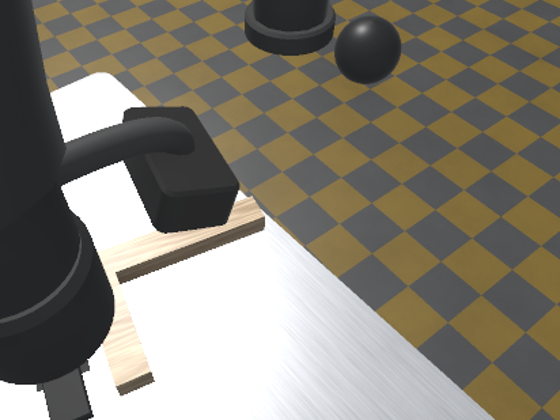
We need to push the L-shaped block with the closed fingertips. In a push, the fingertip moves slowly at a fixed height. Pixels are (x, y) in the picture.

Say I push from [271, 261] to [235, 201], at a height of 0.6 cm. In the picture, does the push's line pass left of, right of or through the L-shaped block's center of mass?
Right of it

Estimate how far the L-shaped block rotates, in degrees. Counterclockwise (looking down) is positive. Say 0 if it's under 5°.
21
